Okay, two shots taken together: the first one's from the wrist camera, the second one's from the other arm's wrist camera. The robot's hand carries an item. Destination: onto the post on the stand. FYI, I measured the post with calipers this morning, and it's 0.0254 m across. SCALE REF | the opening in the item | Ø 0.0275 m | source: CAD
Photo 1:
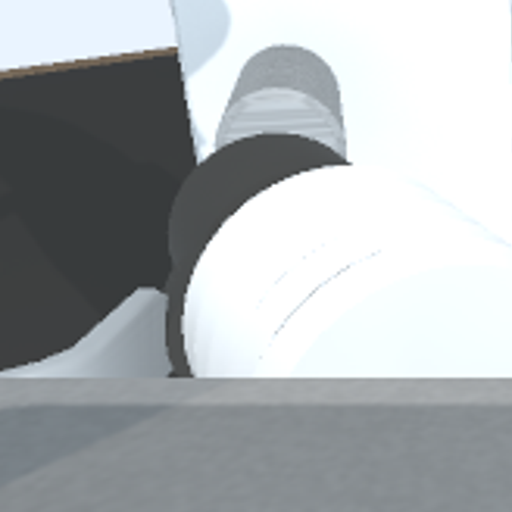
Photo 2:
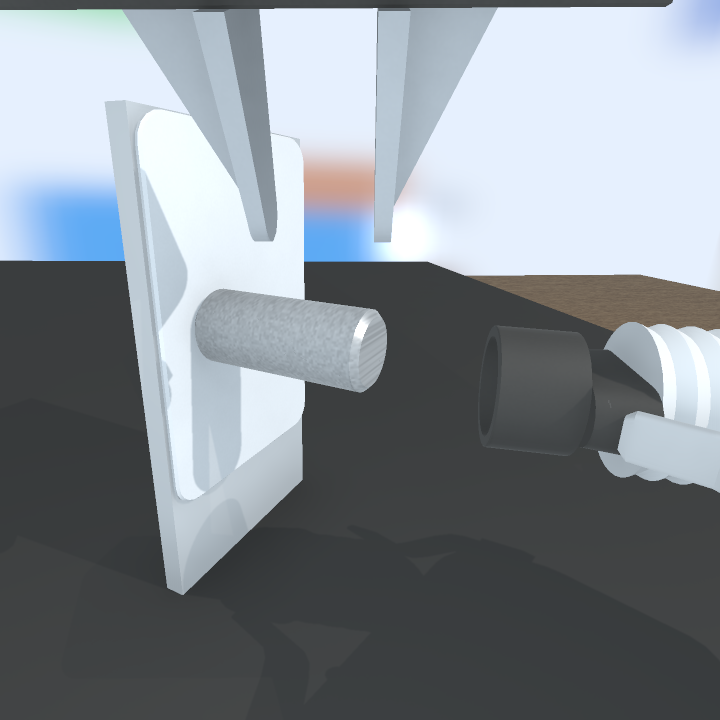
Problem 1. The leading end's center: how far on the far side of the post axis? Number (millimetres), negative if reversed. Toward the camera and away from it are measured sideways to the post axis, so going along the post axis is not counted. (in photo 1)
3.7
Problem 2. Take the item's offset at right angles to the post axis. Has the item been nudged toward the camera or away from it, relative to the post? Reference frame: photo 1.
Away from it
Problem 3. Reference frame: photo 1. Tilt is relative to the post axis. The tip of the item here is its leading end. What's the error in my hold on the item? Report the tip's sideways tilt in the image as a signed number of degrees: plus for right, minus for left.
-17°
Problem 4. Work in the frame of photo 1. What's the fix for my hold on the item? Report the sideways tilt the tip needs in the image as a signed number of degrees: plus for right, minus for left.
17°
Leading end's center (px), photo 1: (275, 230)
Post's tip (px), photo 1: (281, 153)
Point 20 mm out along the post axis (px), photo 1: (277, 183)
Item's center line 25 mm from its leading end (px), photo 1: (321, 285)
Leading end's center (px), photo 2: (487, 385)
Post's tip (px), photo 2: (373, 352)
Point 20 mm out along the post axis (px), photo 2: (438, 363)
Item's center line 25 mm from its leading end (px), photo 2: (583, 394)
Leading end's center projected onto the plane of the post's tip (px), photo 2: (372, 364)
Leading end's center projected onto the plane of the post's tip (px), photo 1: (281, 171)
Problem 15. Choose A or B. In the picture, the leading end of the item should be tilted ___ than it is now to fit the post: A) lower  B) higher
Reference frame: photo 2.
B
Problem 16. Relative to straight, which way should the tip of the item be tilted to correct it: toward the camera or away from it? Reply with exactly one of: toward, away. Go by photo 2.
away
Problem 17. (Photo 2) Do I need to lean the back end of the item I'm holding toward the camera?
Yes.
